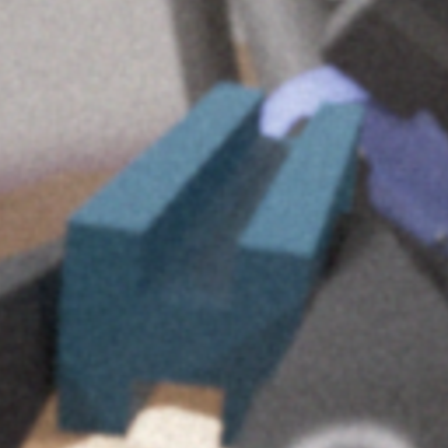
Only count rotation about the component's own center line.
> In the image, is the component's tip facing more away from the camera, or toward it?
Away
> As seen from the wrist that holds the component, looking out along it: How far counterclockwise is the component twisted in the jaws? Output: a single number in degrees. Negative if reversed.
-10
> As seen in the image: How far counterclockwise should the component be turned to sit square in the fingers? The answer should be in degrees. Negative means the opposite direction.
10
